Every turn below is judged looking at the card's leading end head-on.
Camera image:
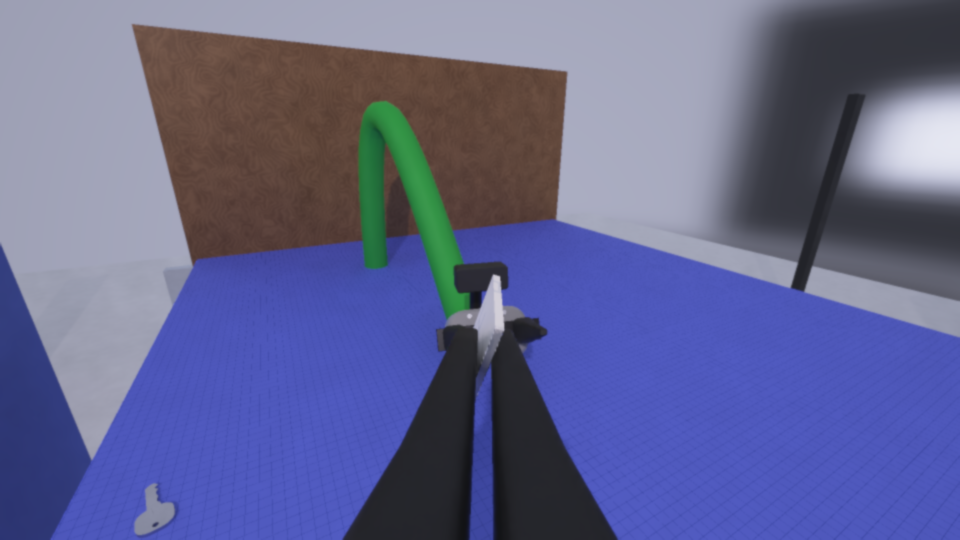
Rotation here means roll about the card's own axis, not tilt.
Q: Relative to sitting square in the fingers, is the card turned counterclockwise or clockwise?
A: counterclockwise
